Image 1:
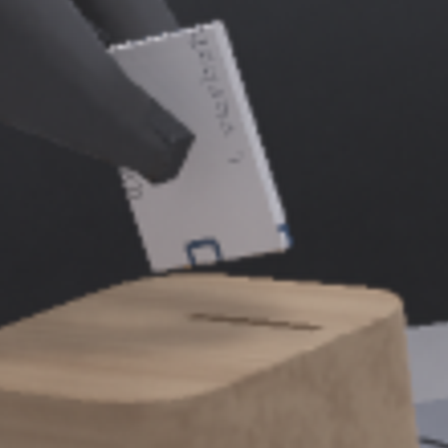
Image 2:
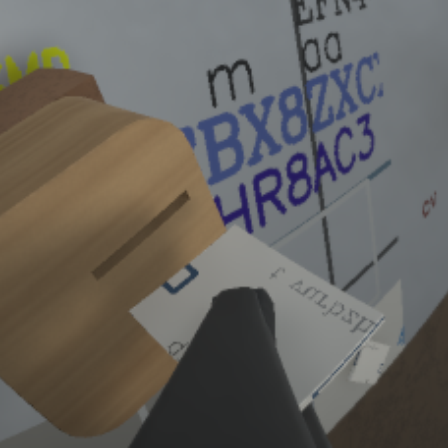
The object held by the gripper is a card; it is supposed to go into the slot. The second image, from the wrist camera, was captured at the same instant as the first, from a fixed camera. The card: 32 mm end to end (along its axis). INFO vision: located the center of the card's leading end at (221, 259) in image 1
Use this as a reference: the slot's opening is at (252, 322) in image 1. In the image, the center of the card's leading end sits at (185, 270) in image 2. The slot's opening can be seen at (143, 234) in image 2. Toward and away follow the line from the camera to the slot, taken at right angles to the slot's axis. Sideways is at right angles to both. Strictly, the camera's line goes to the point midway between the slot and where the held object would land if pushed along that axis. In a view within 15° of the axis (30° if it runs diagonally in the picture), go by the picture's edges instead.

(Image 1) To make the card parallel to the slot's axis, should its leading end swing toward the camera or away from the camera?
away

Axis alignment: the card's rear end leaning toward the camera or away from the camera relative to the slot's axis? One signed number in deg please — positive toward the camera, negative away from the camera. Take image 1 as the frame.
-3.3

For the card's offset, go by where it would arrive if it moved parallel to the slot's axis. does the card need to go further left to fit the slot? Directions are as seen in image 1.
no

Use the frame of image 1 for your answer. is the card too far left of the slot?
yes

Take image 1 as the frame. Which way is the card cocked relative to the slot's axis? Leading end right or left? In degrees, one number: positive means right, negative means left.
10.5

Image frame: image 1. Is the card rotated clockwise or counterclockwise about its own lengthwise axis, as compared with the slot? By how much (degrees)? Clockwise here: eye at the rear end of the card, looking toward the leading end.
counterclockwise, 4.3°

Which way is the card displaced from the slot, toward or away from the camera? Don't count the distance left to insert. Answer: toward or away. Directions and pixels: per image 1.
toward

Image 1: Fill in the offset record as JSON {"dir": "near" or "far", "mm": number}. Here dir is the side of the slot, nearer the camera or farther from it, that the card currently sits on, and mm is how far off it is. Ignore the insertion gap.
{"dir": "near", "mm": 2}
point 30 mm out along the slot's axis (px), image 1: (226, 112)
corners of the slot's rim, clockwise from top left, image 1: (182, 317), (193, 313), (324, 326), (313, 331)
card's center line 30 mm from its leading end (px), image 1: (155, 52)
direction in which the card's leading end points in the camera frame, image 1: [0.30, 0.94, 0.17]
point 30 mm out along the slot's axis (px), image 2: (277, 296)
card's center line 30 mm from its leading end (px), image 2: (318, 372)
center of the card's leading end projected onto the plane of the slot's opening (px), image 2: (147, 250)
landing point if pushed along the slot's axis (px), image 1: (230, 328)
